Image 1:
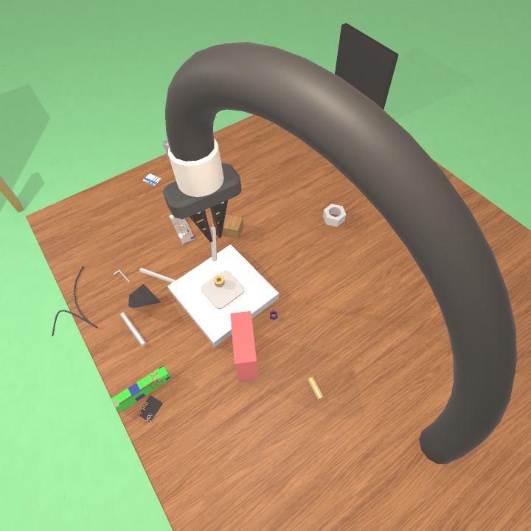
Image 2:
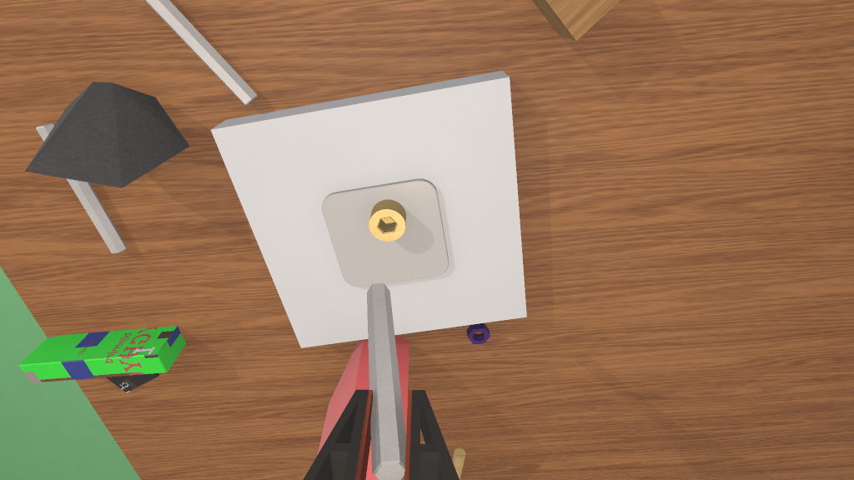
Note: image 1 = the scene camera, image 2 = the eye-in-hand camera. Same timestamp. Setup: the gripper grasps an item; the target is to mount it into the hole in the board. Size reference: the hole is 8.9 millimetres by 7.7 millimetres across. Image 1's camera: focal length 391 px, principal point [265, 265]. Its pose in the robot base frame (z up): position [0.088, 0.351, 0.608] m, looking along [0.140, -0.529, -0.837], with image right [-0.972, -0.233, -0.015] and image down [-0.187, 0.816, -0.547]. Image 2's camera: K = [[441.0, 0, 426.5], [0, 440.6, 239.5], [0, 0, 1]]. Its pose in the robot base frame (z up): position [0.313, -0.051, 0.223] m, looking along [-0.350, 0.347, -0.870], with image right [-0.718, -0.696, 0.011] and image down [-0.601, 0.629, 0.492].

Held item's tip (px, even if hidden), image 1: [214, 259]
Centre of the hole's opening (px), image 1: [218, 279]
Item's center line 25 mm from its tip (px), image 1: [214, 249]
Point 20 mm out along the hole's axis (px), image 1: [217, 273]
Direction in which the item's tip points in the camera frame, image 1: [-0.08, 0.62, 0.78]
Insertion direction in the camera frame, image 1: [0.02, 0.55, 0.84]
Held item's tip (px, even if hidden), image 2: [378, 290]
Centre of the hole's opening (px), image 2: [387, 225]
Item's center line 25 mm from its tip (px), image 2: [381, 334]
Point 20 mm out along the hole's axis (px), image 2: [384, 246]
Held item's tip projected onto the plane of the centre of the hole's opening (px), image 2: [388, 220]
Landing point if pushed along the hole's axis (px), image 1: [218, 278]

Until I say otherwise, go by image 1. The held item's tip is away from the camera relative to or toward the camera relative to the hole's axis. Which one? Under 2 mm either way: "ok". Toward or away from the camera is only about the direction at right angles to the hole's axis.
Away

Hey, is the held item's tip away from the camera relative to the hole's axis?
Yes

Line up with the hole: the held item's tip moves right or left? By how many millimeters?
Right, 0.1 mm

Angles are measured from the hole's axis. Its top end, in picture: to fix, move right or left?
left

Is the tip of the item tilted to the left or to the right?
The tip is tilted to the left.

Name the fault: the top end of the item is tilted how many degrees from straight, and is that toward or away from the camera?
3.7 degrees away from the camera

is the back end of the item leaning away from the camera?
yes

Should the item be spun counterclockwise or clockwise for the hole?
Counterclockwise

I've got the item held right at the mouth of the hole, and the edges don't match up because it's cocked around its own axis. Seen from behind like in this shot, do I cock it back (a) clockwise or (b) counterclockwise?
b
